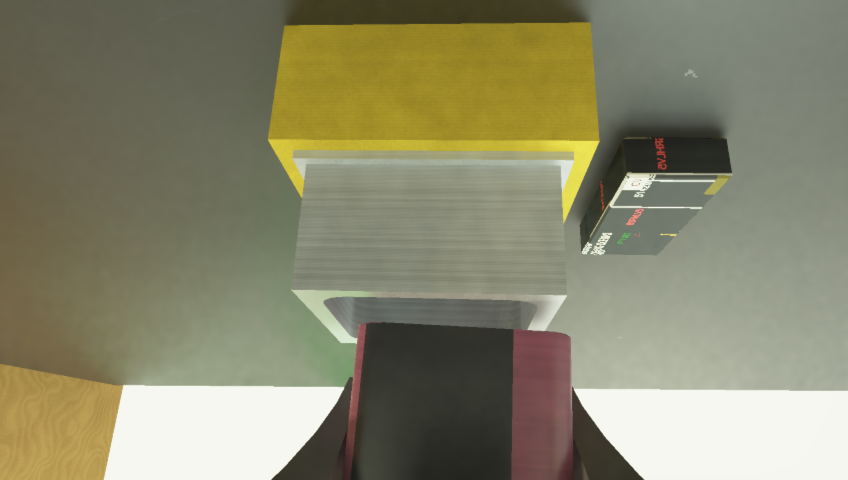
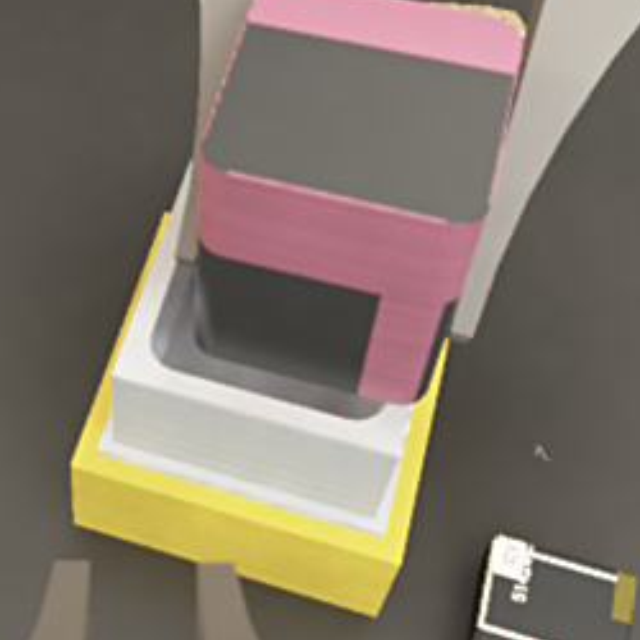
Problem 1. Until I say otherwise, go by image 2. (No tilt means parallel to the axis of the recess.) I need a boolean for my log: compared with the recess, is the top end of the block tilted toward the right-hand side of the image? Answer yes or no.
no
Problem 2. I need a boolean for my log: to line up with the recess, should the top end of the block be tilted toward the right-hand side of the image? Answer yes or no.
yes
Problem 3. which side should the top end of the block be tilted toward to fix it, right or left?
right
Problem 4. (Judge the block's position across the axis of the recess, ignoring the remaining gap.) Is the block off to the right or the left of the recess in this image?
The right
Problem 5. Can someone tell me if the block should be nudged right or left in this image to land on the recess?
It should be nudged left.
